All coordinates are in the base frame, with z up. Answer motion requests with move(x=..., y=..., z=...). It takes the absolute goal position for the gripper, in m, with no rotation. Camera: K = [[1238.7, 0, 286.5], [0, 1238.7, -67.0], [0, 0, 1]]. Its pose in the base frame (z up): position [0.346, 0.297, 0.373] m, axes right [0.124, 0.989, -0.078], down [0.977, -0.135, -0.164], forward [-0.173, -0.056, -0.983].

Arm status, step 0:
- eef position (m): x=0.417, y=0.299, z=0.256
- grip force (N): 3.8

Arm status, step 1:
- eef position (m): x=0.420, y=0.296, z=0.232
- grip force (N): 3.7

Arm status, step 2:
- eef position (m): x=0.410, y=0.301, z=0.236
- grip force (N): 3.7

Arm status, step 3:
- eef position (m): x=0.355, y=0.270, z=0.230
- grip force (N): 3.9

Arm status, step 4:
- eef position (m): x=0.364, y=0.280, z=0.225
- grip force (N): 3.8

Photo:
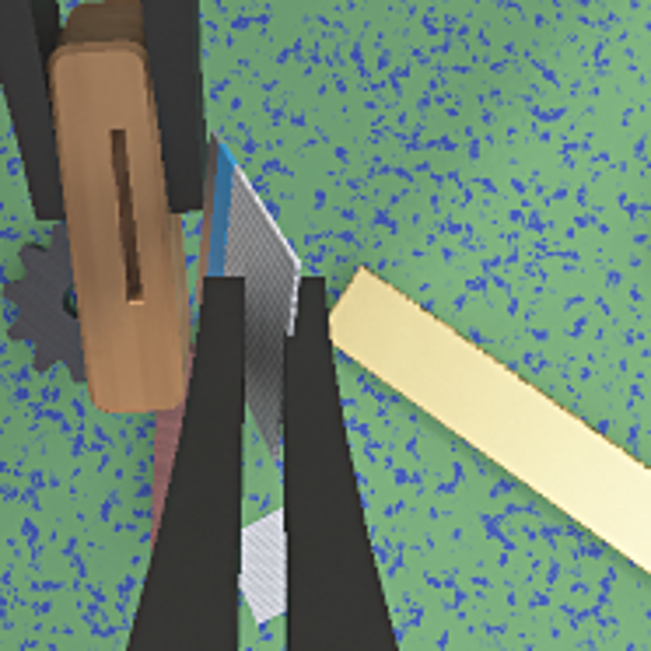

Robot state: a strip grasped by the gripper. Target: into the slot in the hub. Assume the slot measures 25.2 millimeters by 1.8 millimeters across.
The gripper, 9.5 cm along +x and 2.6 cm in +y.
move(x=0.459, y=0.306, z=0.225)

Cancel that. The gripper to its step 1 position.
move(x=0.420, y=0.296, z=0.232)
